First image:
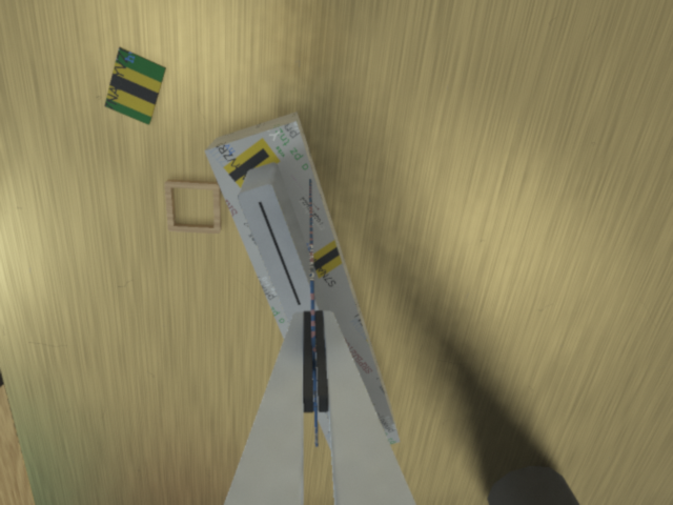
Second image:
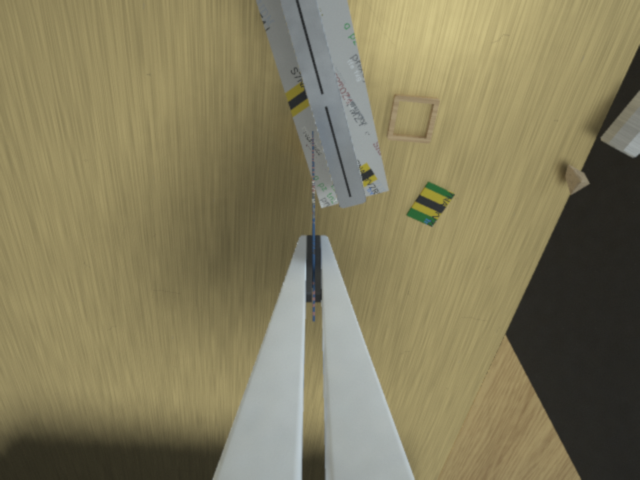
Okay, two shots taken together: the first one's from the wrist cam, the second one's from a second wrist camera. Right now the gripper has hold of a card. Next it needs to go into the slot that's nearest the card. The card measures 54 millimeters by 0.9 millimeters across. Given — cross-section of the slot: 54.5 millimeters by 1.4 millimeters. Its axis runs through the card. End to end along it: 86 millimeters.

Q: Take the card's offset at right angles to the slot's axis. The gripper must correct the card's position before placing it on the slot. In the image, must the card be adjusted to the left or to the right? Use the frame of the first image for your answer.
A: To the left
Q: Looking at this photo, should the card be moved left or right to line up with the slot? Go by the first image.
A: It should be moved left.
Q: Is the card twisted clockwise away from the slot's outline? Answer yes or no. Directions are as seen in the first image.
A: Yes
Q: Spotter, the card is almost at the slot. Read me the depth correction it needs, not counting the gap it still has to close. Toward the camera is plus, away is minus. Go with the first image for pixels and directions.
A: -12 mm
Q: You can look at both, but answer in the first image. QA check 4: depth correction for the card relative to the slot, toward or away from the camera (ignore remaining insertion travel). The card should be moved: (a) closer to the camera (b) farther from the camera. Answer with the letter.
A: b
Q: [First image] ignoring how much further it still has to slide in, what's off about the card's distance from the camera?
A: it's too close
